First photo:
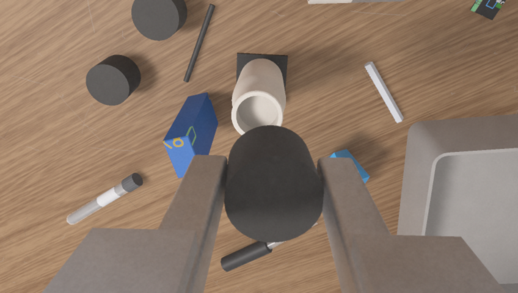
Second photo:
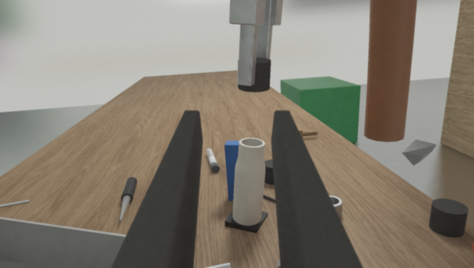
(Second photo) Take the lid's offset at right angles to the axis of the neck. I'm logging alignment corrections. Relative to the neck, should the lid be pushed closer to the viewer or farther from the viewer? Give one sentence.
It should be pushed farther from the viewer.

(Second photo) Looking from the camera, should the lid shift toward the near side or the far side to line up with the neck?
Far side

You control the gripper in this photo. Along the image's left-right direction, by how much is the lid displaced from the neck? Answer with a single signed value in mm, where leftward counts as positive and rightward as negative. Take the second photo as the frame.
+2 mm

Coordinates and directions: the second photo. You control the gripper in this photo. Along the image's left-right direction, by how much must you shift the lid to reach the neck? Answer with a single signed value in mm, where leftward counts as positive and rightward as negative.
-2 mm
